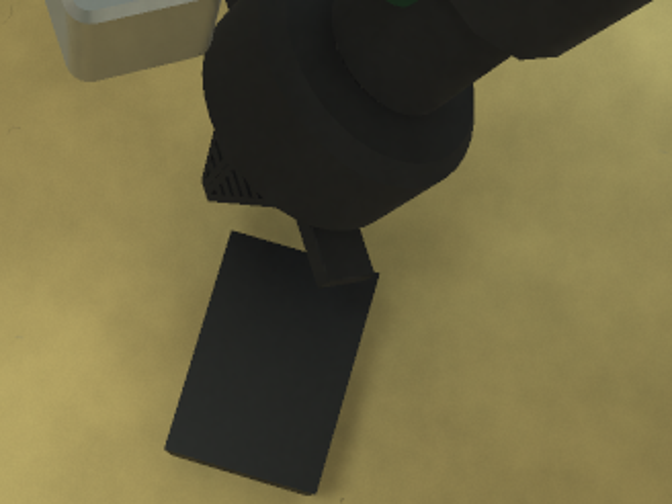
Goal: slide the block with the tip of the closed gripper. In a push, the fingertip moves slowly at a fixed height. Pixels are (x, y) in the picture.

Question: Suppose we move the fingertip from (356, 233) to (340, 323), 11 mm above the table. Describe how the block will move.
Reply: It slides, and turns clockwise by about 20° (seen from above).
